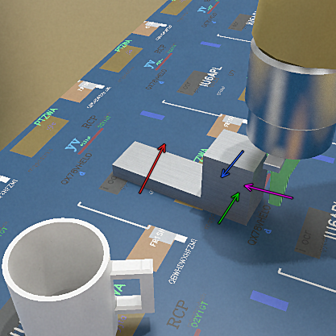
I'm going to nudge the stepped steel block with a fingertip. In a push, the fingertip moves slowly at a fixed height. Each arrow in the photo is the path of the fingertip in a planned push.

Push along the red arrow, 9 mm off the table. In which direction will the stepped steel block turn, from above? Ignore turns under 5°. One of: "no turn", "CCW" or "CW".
CW
